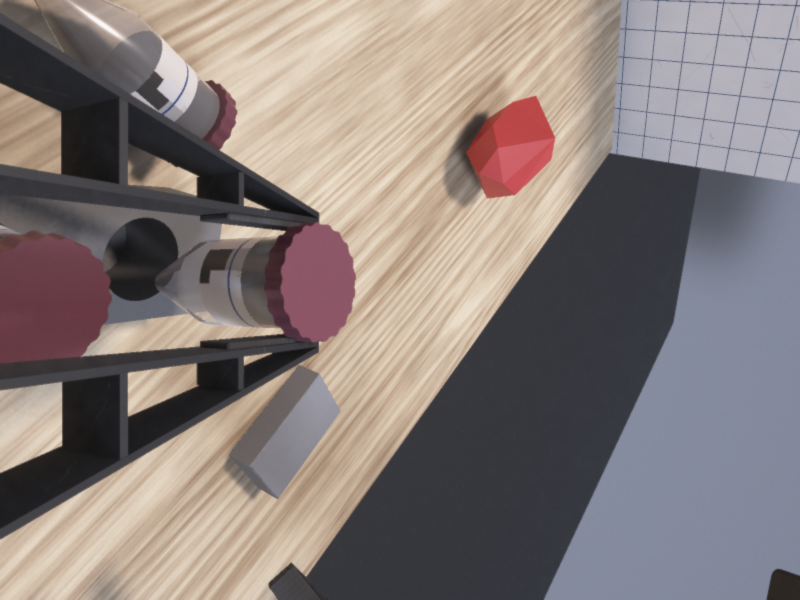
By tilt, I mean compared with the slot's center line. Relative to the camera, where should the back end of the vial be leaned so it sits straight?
Away from the camera
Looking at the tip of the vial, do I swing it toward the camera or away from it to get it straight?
Toward
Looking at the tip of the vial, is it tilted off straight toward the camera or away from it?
Away
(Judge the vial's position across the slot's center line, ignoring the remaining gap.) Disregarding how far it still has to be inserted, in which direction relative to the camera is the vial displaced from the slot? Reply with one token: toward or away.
away
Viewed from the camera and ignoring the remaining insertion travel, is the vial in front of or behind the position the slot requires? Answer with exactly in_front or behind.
behind
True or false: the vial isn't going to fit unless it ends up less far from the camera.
True
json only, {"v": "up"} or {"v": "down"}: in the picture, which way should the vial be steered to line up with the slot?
{"v": "up"}
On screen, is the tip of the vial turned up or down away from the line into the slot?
down
